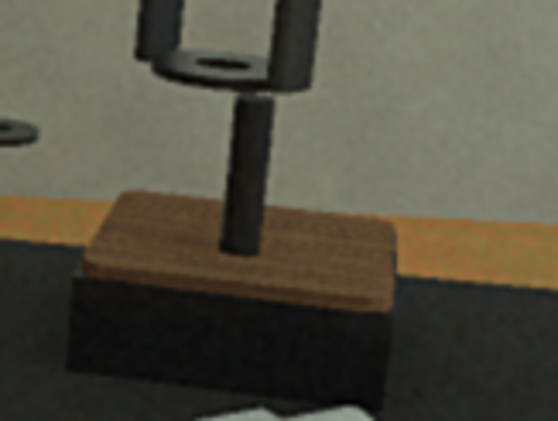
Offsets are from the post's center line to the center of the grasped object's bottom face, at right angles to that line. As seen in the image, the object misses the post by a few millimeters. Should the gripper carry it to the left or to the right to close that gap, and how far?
To the right, 12 mm
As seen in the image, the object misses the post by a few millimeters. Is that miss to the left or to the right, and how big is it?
To the left, 12 mm
